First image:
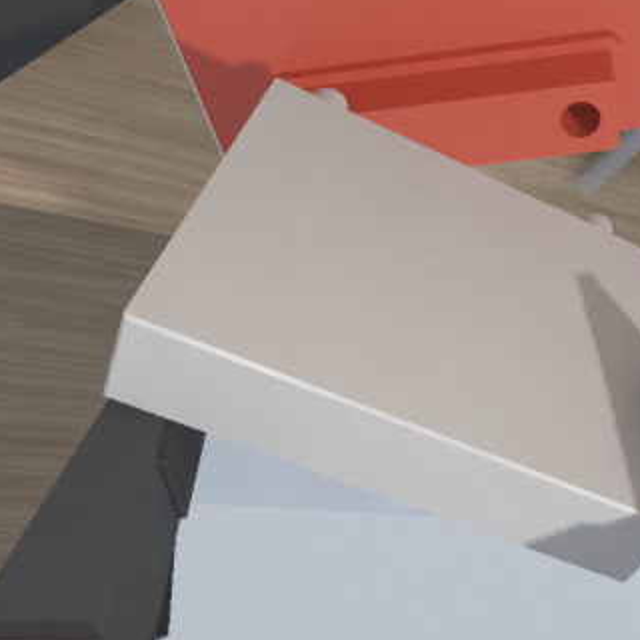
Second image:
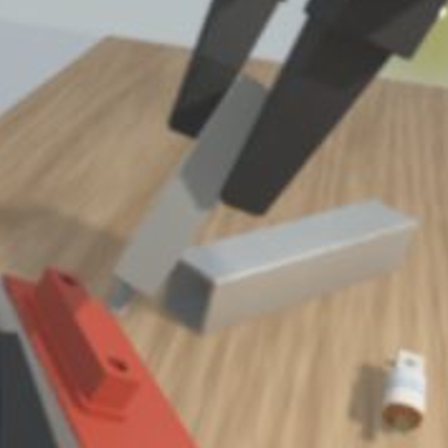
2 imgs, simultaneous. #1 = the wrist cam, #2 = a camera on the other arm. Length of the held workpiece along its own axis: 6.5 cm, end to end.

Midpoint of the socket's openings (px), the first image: (445, 136)
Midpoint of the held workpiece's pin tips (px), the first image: (466, 168)
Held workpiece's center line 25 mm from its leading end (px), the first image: (447, 255)
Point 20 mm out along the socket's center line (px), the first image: (440, 206)
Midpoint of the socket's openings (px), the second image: (90, 319)
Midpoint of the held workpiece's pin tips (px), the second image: (120, 293)
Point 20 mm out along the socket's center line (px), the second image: (123, 264)
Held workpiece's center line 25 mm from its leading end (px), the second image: (169, 221)
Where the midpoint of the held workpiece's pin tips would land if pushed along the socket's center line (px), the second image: (99, 328)
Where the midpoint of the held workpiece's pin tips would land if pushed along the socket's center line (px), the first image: (468, 125)

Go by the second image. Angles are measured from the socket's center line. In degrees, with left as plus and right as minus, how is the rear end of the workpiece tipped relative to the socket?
-3°

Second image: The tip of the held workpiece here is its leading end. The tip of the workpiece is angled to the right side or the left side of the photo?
It is angled to the left side.

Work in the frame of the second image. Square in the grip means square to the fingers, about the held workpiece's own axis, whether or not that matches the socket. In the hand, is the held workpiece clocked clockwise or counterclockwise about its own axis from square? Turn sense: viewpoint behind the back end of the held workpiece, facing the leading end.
Clockwise

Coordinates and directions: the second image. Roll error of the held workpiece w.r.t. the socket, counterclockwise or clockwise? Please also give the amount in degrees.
Clockwise, 34 degrees

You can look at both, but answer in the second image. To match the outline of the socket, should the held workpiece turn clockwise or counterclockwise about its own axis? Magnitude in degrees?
Counterclockwise, 34 degrees

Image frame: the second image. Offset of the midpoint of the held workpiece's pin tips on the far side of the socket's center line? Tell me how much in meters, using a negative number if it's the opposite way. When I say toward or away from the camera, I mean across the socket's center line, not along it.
-0.003

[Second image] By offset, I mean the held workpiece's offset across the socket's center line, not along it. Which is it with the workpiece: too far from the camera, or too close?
Too close to the camera, 3 mm.

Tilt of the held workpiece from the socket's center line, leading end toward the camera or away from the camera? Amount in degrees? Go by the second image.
Toward, 6 degrees

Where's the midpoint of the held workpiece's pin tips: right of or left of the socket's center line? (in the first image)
Right

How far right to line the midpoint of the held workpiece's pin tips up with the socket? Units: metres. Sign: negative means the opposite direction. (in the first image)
-0.004
